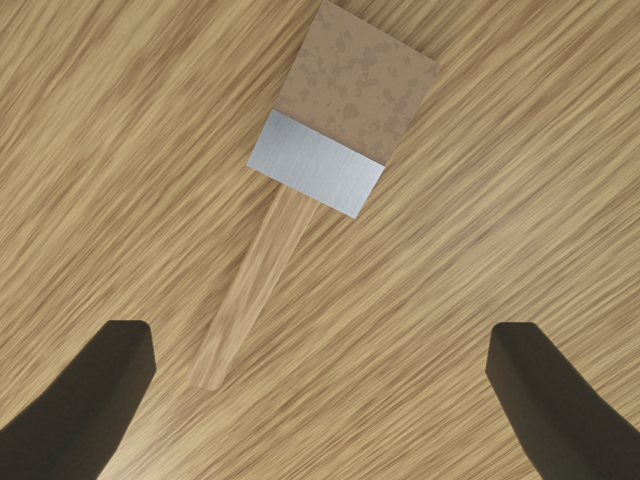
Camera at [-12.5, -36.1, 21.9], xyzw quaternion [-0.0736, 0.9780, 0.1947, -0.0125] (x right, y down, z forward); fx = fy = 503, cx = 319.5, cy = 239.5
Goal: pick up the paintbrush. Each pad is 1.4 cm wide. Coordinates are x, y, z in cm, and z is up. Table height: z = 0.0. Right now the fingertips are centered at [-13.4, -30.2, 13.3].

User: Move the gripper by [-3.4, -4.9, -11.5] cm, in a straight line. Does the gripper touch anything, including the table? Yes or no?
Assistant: No

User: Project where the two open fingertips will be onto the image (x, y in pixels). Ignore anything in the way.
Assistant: [340, 77] and [518, 77]

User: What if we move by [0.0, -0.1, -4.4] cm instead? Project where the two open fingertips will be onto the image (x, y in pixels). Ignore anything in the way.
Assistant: [202, 254] and [442, 255]

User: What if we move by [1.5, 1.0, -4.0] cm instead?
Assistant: [144, 290] and [384, 291]

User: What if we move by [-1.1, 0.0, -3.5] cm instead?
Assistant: [234, 279] and [488, 280]

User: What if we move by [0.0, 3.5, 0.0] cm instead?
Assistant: [150, 474] and [446, 476]

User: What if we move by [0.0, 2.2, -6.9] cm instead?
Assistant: [214, 285] and [409, 286]

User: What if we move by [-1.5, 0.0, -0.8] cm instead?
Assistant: [234, 336] and [544, 338]
